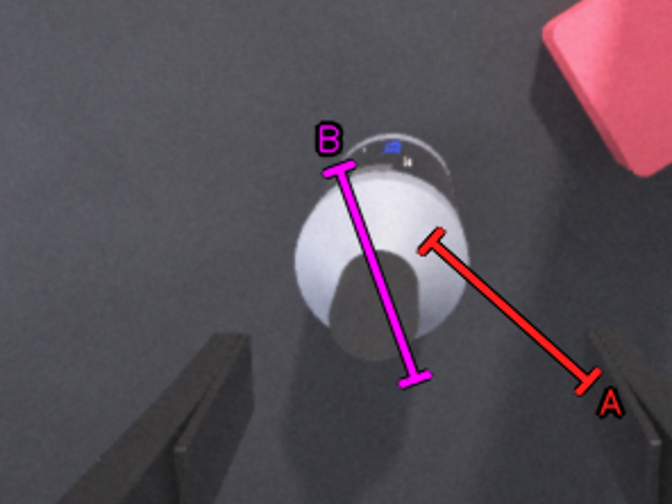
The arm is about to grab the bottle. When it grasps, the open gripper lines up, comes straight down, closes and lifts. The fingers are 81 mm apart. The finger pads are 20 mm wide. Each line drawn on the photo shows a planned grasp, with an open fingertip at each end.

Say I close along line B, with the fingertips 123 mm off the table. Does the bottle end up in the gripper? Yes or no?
Yes
